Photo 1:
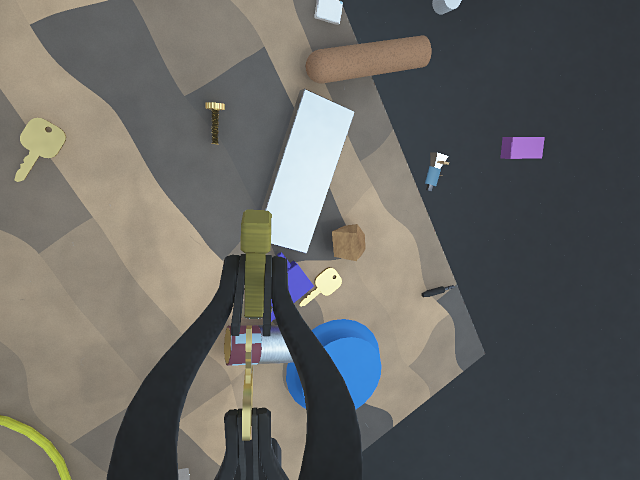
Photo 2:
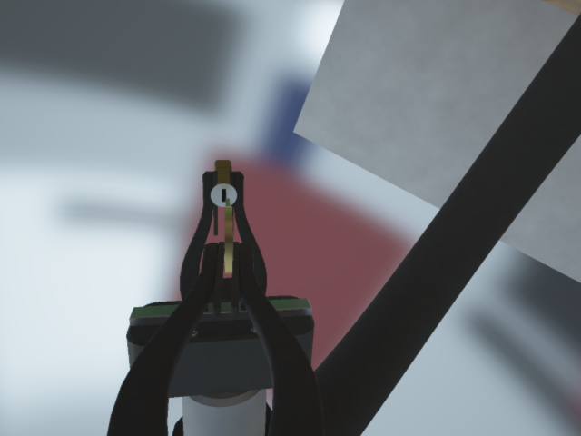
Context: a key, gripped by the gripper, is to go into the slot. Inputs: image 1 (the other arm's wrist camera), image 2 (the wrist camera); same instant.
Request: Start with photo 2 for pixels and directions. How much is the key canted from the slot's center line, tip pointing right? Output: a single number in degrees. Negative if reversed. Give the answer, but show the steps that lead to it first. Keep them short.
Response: Tip at x=227, y=202
30 mm back along its center line: x=228, y=233
If it were straight, that would be at x=229, y=233
The difference has a component of 0.6 px left
At about 2.51 px/mm, that's 0.6 / 2.51 = 0.2 mm
Its back end leans asin(0.2 / 30) = 0° that way
Answer: 0
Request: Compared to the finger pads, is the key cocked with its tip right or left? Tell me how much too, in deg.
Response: left, 2°
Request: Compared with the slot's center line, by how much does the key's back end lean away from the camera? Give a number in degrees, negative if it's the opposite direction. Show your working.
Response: Tip at x=227, y=202
30 mm back along its center line: x=228, y=233
If it were straight, that would be at x=229, y=233
The difference has a component of 0.0 px closer to the camera
At about 2.14 px/mm, that's 0.0 / 2.14 = 0.0 mm
Its back end leans asin(0.0 / 30) = 0° that way
Answer: 0
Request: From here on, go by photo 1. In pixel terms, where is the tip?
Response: x=249, y=327
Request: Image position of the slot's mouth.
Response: x=254, y=308
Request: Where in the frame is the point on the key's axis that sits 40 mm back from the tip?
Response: x=247, y=412
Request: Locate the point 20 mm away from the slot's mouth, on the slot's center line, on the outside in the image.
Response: x=252, y=355
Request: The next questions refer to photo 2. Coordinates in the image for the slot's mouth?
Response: x=223, y=195
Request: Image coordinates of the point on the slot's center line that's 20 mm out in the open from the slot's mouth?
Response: x=224, y=213
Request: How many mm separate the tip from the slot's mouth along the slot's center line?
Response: 7.9 mm
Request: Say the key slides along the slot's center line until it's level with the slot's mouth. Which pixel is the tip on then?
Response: x=227, y=195
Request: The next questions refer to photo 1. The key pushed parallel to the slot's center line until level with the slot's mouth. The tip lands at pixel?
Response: x=249, y=308
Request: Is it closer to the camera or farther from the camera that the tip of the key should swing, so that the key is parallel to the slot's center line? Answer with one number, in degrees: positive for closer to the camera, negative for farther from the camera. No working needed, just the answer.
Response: 0
